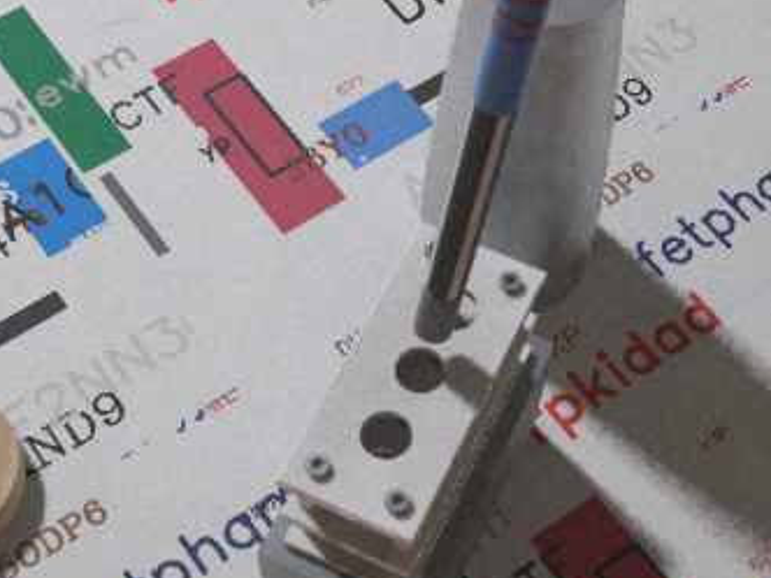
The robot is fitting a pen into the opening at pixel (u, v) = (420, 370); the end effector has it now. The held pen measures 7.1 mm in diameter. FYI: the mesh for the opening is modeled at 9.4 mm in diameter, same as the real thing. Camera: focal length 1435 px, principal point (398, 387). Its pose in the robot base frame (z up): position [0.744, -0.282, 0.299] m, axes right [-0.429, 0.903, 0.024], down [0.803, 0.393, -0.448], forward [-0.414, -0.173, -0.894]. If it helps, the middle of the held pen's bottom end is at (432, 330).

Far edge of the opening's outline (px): (422, 347)
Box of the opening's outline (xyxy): [394, 347, 446, 393]
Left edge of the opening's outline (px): (394, 367)
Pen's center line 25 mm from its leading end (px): (456, 242)
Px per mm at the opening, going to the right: 5.6
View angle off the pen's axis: 37.0°
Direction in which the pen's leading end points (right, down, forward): [-0.14, 0.55, 0.82]
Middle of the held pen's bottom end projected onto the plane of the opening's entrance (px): (430, 345)

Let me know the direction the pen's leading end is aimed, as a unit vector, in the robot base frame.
[0.16, -0.06, -0.99]

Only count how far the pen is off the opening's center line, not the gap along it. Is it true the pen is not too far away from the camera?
No

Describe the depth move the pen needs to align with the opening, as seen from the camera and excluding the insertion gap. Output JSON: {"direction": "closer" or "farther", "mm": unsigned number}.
{"direction": "closer", "mm": 5.2}

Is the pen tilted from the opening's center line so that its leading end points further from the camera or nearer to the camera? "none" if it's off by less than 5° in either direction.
Nearer

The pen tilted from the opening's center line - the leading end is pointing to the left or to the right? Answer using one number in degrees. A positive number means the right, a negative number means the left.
-6.2

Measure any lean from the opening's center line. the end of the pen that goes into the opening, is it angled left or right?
left

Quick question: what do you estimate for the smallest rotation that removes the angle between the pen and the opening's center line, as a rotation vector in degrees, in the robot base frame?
[3, 9, 0]
